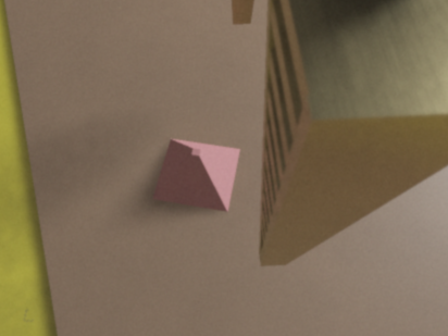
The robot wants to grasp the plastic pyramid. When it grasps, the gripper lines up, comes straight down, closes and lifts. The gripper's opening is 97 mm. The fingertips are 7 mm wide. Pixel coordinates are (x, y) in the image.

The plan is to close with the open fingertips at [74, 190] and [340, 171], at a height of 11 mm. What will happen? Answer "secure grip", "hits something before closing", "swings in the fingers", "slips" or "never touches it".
never touches it
